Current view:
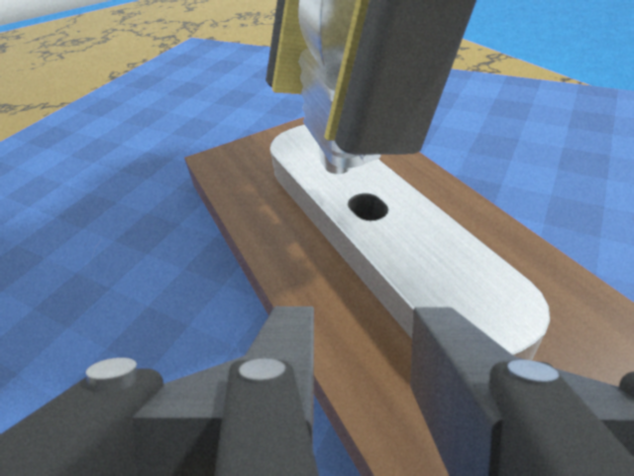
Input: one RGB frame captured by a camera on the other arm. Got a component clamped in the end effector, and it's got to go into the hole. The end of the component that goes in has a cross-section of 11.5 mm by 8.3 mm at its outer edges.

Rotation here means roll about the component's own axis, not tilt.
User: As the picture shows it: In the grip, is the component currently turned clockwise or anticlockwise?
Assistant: Clockwise
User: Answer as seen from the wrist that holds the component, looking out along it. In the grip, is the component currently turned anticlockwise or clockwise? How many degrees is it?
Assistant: 7.1° clockwise
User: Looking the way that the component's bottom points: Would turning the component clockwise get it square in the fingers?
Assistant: No
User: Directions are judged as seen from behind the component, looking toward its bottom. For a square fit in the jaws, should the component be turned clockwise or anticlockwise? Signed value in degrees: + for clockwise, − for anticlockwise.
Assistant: -7.1
